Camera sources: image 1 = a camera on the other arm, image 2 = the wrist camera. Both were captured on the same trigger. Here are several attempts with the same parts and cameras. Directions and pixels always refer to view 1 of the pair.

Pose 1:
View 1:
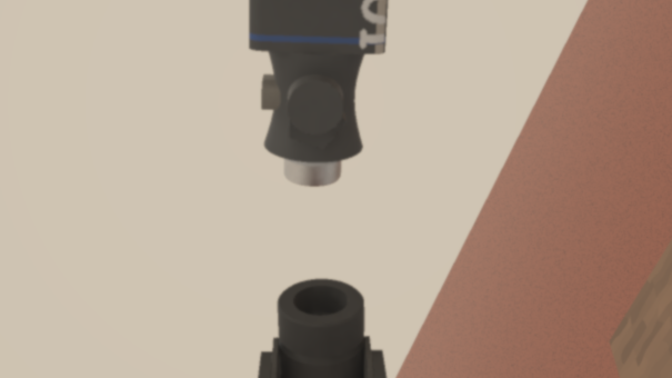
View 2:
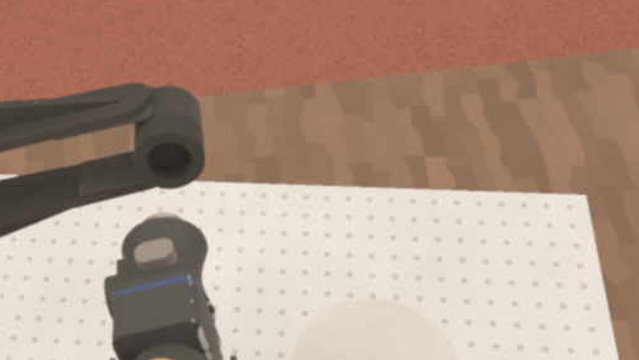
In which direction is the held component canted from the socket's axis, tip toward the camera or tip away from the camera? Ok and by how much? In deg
toward, 1°

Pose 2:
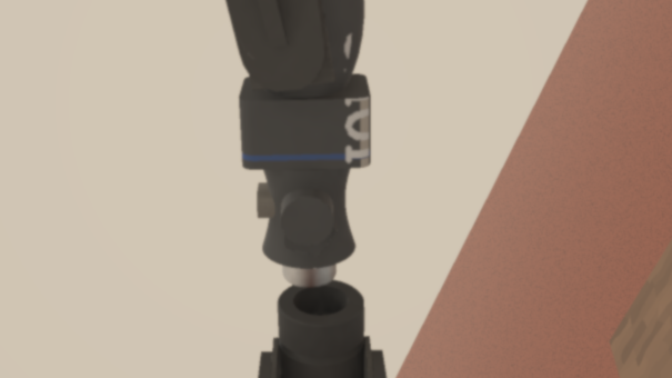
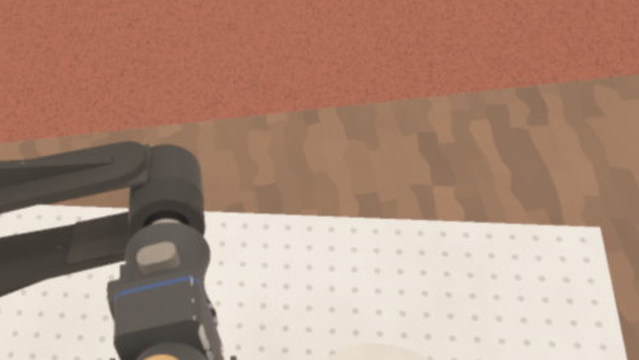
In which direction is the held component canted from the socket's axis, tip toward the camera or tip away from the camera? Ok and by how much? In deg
toward, 1°

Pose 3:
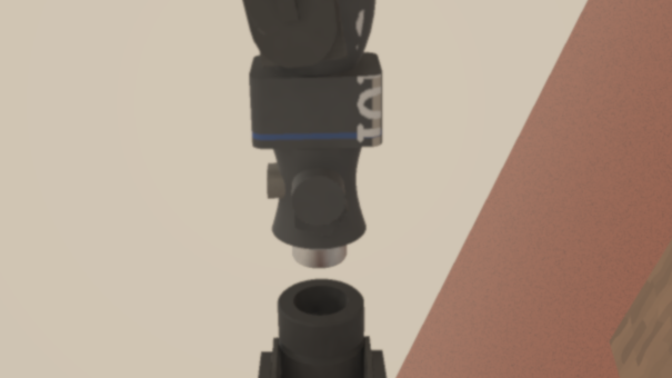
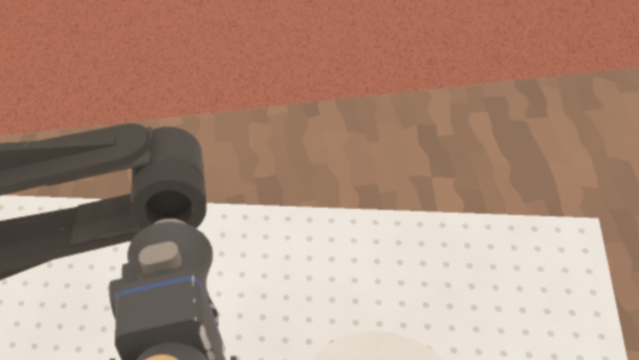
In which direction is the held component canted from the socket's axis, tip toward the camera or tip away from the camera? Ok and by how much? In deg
0°

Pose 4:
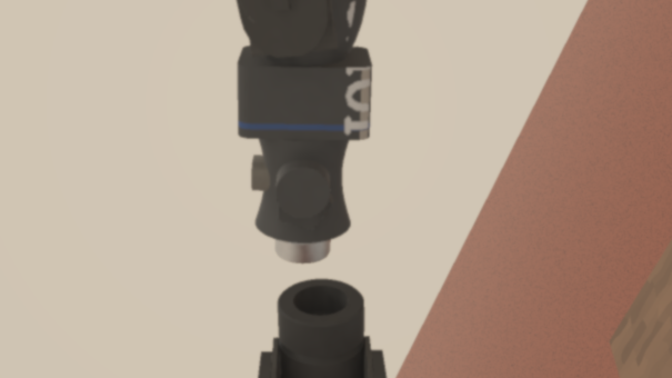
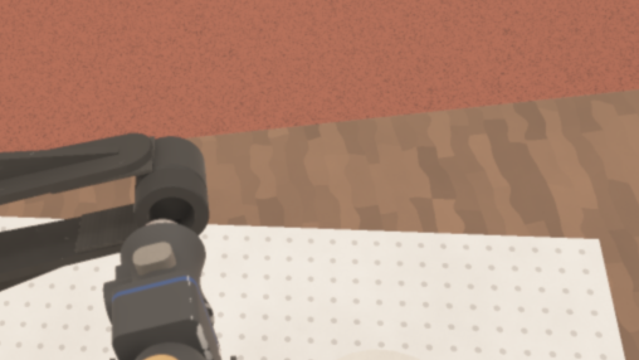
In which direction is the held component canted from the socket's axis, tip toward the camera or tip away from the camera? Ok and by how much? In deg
toward, 1°

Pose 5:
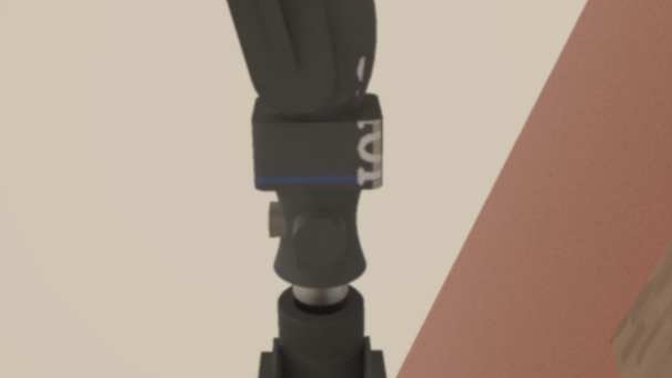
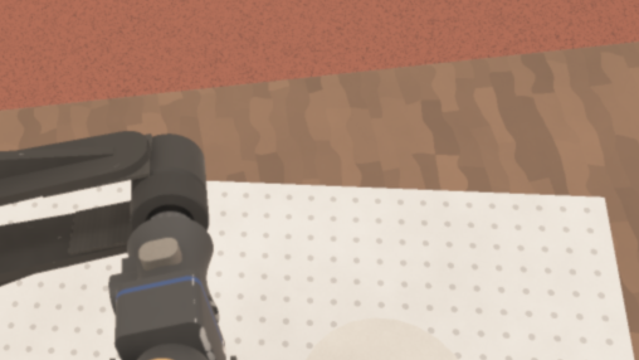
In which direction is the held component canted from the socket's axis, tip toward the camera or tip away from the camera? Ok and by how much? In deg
0°
